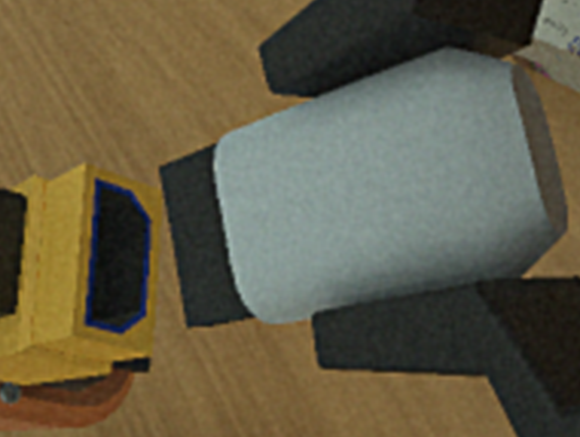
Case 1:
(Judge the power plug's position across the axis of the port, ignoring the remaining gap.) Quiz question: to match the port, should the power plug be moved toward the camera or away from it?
Away from it
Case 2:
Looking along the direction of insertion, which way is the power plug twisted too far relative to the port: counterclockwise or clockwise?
counterclockwise
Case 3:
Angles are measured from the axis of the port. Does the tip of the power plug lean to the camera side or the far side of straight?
It leans to the camera side, by 7°.
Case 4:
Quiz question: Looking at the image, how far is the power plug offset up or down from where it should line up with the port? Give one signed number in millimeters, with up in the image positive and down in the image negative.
-1.6 mm
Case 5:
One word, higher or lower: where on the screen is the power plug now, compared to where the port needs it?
lower
